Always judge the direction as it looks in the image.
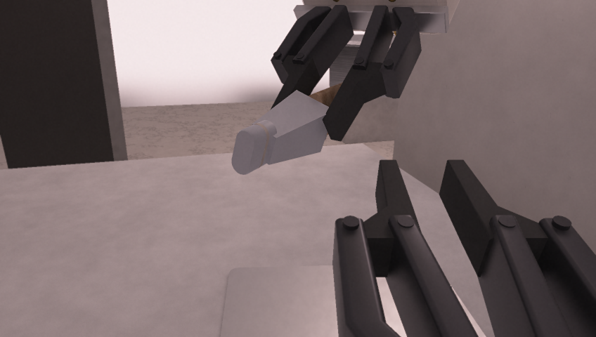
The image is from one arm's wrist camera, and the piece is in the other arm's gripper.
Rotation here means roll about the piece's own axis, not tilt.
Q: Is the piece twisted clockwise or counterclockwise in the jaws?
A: Clockwise
